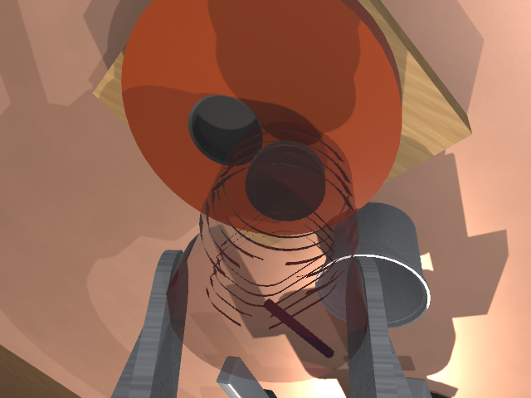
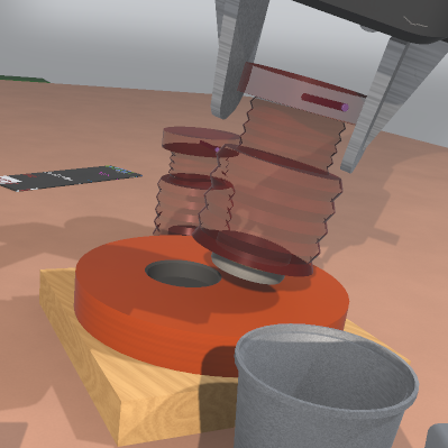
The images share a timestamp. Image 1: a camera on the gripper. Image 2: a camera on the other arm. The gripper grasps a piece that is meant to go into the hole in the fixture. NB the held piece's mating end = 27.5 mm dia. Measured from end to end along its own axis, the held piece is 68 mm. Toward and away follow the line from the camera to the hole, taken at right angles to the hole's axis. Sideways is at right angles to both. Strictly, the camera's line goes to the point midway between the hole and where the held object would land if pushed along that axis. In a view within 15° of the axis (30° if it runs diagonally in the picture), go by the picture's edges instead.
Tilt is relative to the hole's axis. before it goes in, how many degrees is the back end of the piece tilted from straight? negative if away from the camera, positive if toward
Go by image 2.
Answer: -4°
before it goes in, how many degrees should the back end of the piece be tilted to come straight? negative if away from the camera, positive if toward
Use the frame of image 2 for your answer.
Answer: +4°
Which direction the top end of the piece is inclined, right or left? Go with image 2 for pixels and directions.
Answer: It is inclined to the right.
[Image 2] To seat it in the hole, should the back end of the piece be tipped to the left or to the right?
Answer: left
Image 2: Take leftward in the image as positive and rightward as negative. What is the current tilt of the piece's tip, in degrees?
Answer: 10°
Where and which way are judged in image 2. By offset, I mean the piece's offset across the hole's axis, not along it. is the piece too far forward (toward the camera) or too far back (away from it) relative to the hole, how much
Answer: too far forward, 15.4 mm
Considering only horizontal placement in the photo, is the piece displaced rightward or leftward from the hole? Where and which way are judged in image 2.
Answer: It's displaced rightward.
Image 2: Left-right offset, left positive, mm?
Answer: -23.4 mm
